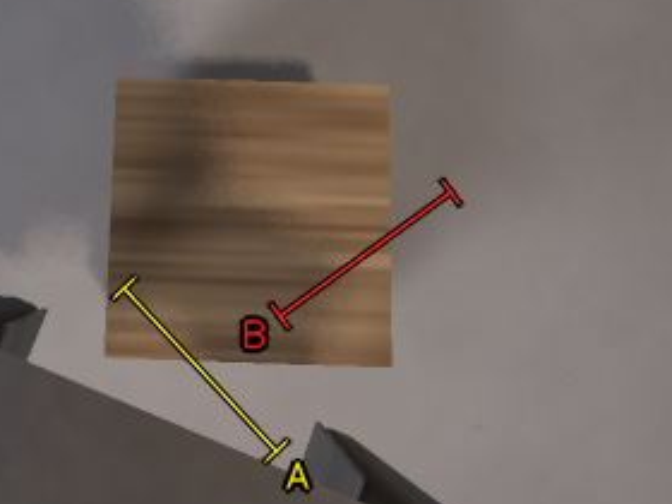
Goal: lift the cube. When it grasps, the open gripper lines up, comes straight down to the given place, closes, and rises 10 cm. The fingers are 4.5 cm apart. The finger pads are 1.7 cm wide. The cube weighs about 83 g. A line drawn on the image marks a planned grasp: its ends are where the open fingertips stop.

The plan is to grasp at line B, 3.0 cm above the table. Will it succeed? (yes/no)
no
